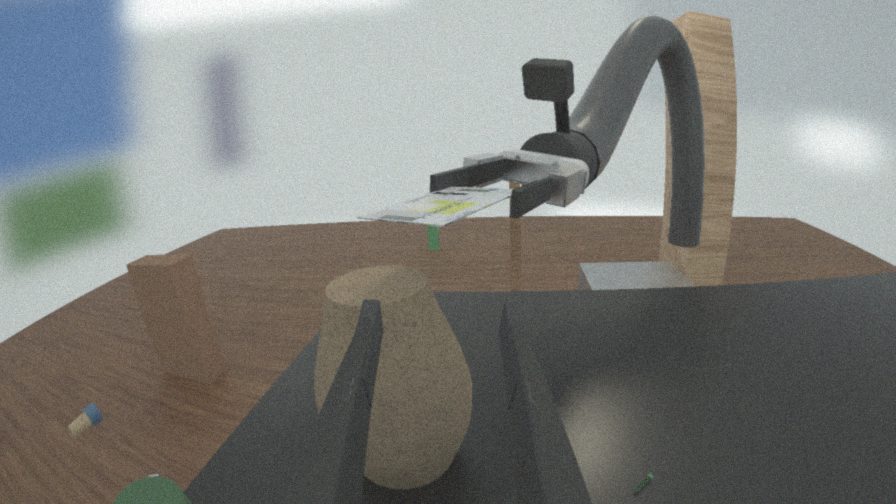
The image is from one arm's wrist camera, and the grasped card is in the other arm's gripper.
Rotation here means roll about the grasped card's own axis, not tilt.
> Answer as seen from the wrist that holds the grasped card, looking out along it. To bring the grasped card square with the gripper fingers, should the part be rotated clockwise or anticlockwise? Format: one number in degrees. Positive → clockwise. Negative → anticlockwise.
-8.0
